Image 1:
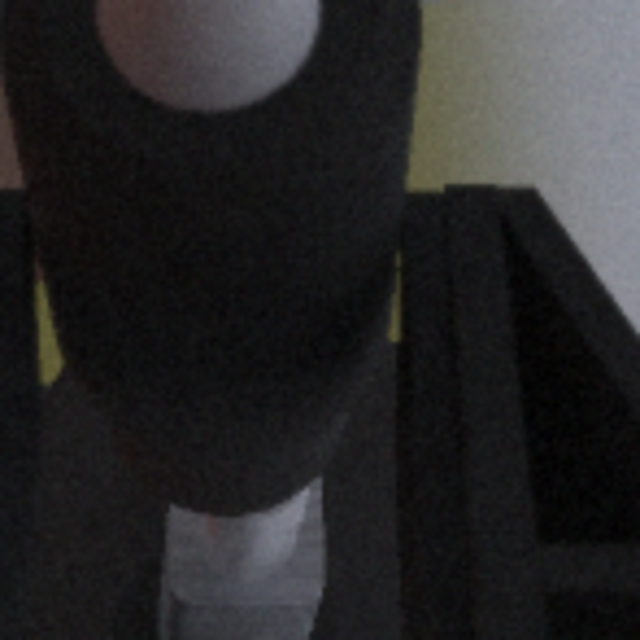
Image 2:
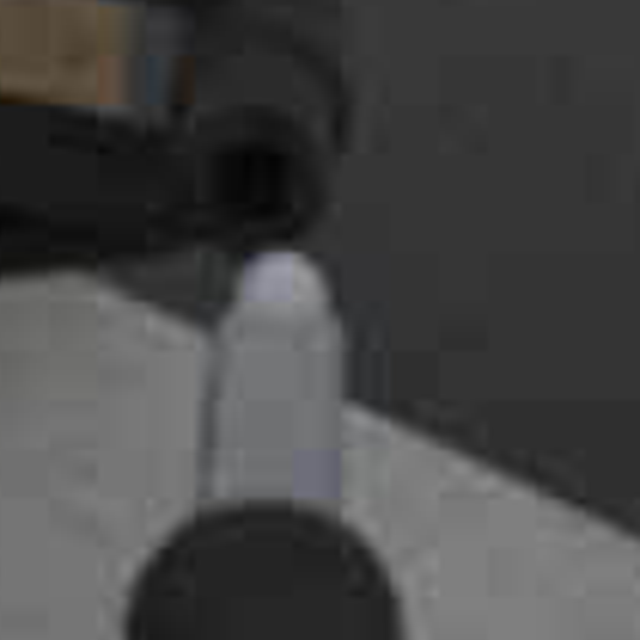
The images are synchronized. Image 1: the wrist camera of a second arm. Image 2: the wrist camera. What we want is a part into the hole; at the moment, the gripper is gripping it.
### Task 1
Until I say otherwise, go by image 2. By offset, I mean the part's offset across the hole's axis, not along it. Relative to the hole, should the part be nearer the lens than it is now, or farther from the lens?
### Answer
Farther

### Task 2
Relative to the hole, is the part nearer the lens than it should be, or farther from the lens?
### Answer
Nearer

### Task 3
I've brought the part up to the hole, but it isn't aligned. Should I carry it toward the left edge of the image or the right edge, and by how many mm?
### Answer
The left edge, 2 mm

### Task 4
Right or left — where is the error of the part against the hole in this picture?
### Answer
Right

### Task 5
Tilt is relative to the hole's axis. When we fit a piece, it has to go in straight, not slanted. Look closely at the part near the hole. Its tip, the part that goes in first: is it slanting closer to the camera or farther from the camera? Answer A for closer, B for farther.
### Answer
A

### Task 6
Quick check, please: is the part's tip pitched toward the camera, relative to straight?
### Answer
Yes

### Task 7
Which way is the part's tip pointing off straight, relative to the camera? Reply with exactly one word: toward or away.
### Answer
toward
